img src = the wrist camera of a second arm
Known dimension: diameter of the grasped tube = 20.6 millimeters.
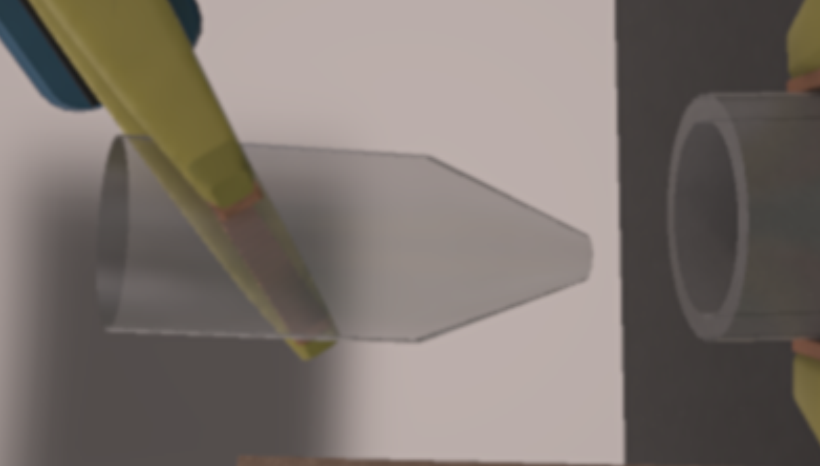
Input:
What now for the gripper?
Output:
Swing the grasped tube's tail end 4° down in the image and 7° away from the camera, pivoting on its leading end. Move the grasped tube 4.1 mm up in the image and 4.8 mm towards the camera. Then push it straight in.
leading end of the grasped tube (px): (585, 257)
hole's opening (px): (703, 218)
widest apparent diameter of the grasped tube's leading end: 46 px
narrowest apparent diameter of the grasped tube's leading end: 15 px
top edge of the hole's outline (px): (700, 119)
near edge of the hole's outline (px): (738, 215)
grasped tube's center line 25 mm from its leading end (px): (363, 245)
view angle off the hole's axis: 72°
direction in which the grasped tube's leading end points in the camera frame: [0.99, 0.06, 0.14]
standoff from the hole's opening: 11.8 mm
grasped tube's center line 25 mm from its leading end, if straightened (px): (362, 263)
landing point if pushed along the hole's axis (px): (690, 255)
